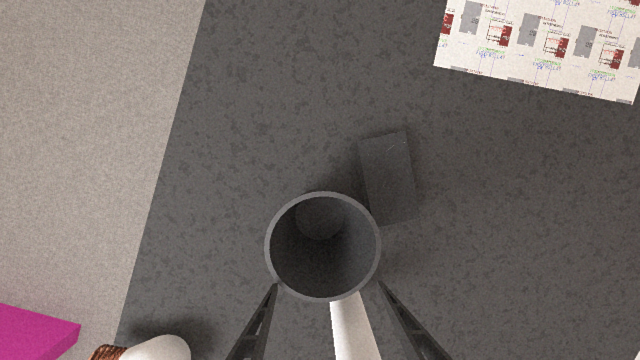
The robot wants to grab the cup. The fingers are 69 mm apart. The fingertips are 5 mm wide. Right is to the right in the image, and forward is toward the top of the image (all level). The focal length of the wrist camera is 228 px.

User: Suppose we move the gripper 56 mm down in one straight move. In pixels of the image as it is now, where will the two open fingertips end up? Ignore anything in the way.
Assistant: [286, 250] and [360, 249]

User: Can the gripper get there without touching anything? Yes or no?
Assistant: No

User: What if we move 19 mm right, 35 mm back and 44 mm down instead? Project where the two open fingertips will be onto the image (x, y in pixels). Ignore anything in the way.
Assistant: [307, 292] and [382, 291]

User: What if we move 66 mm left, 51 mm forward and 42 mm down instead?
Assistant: [204, 200] and [287, 199]
